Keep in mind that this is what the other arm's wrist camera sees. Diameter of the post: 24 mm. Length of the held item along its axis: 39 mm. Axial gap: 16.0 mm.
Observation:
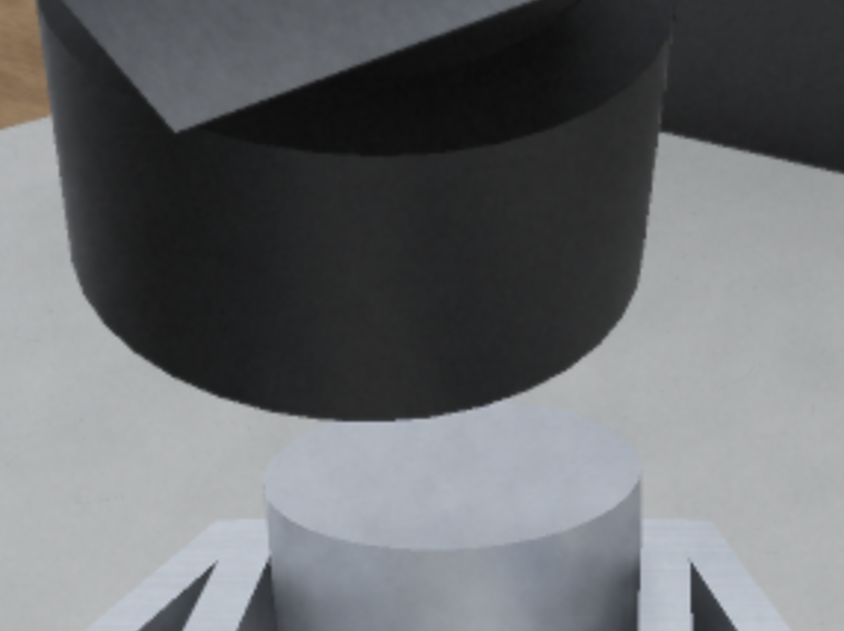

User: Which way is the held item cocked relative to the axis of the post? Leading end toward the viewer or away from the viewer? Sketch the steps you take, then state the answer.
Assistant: If it were straight, the held item would be seen about 74° from end-on
It's seen about 52° from end-on
Its tail end leans 74 - 52 = 22° toward the viewer, so its leading end points away from the viewer
So: away

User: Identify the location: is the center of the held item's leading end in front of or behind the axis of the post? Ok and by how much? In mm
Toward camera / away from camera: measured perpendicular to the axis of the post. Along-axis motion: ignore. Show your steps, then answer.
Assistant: Leading end at [362, 233], post at [453, 468]
Gap along the axis ≈ 16.0 mm
Pushed straight on, it lands at [379, 480]
Its miss has a component of 7.6 px toward the viewer
Scale that way ≈ 6.25 px/mm
Offset = 7.6 / 6.25 = 1.2 mm
So: 1.2 mm in front

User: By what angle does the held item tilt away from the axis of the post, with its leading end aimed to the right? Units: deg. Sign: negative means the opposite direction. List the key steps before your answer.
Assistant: Leading end at [362, 233]
10 mm back along its center line: [362, 89]
If it were straight, that would be at [350, 63]
The difference has a component of 10.9 px to the right
At about 17.9 px/mm, that's 10.9 / 17.9 = 0.6 mm
Its tail end leans asin(0.6 / 10) = 3° that way, so its leading end points to the left
So: -3

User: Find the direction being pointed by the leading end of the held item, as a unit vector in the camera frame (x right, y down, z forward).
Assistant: [-0.11, 0.68, 0.72]

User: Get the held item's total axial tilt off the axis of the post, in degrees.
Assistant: 22
